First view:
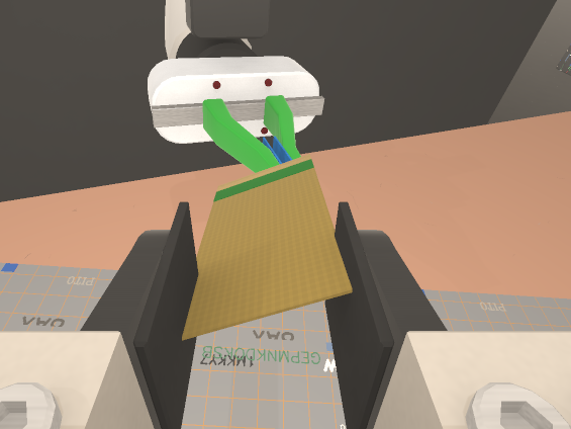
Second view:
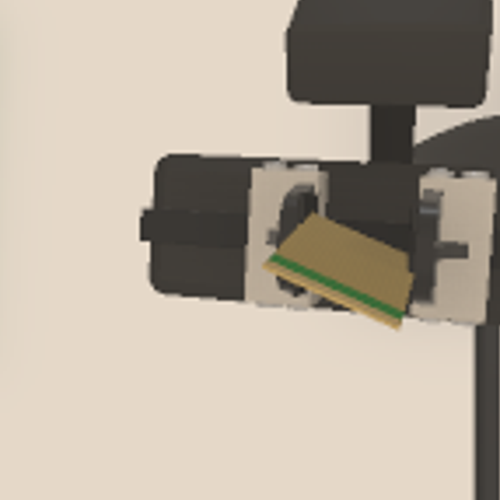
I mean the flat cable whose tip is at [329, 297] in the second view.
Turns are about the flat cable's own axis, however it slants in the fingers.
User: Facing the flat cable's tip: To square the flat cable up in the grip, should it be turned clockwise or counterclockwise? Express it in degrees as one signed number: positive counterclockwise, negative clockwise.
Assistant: 21
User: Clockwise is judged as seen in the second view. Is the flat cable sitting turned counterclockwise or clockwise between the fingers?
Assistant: clockwise
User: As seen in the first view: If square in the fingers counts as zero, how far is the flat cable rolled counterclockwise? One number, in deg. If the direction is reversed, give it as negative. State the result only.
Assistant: 21
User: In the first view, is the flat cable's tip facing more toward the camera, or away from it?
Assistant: away
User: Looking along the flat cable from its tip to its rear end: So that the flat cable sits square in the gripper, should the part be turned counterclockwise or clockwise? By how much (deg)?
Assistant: 21 deg counterclockwise
